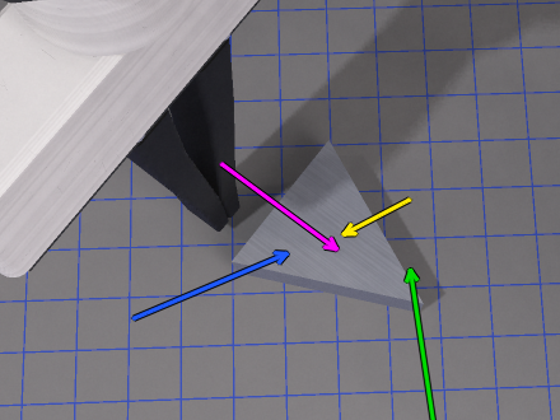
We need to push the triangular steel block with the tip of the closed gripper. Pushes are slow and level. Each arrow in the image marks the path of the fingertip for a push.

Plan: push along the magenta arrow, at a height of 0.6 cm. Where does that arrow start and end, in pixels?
From (222, 164) to (336, 248)

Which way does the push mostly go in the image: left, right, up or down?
right

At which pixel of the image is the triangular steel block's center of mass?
(328, 240)

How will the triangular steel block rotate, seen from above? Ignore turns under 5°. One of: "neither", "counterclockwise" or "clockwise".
neither
